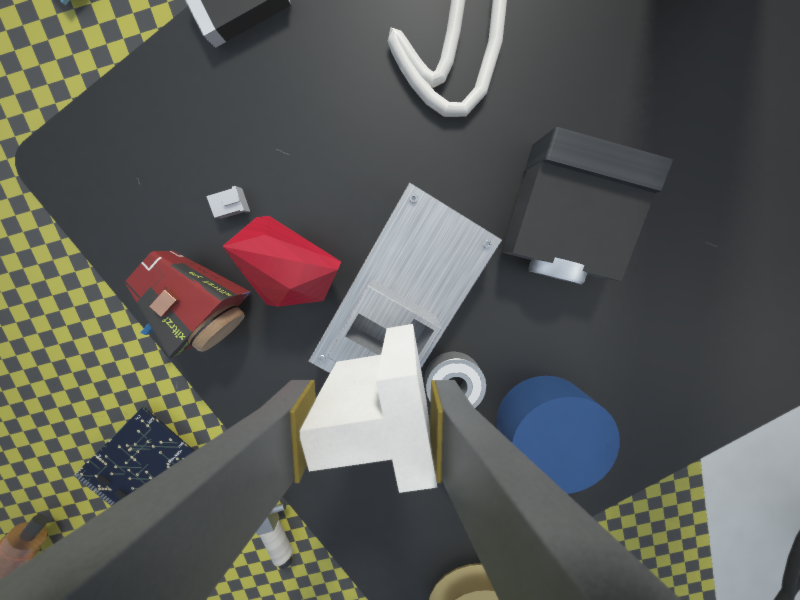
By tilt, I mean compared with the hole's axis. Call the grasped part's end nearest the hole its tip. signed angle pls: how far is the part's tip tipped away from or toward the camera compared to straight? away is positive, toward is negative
-2°
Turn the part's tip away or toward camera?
away
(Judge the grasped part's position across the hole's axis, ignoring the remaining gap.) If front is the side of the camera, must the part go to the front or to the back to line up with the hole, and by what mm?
To the front, 6 mm.
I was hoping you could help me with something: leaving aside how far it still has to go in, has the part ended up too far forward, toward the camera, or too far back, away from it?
back
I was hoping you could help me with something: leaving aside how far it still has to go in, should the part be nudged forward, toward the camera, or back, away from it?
forward
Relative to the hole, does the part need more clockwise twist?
Yes.
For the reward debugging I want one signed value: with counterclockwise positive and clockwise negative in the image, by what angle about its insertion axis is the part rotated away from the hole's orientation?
41°
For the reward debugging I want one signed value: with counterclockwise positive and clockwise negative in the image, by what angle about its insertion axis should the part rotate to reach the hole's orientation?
-41°
